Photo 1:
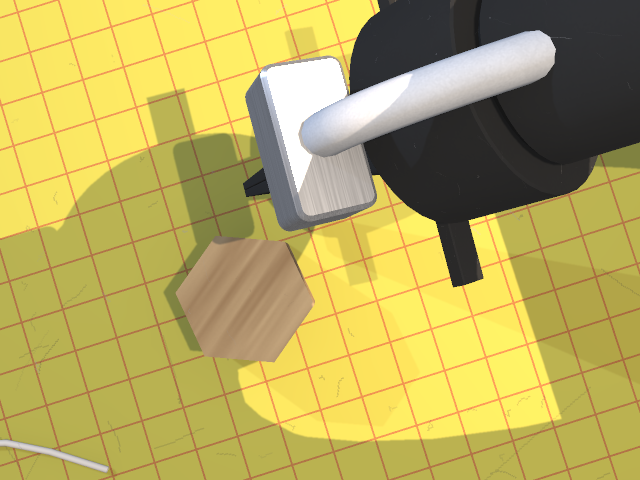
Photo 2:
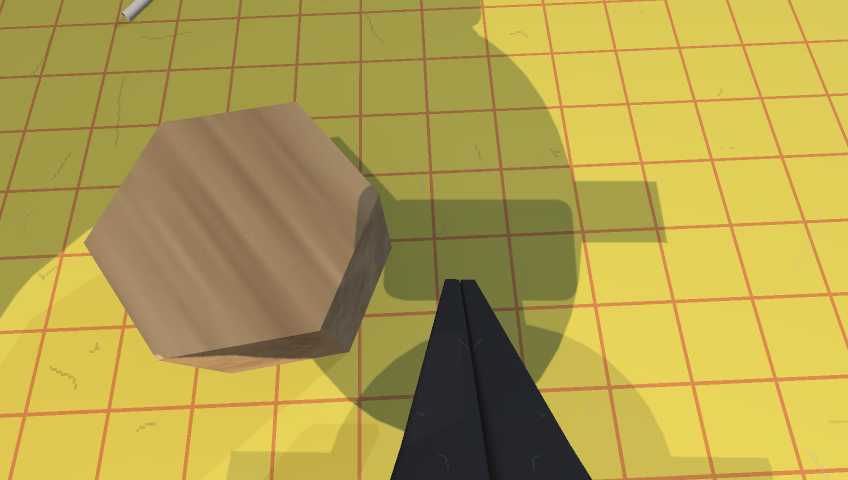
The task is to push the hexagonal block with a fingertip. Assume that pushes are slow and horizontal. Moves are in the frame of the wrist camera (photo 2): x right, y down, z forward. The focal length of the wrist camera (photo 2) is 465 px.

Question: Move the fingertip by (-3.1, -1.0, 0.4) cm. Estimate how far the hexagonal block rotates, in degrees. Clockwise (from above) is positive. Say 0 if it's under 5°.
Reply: 0

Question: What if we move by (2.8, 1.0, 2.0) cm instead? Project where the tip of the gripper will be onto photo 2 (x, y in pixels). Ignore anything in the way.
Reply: (554, 333)
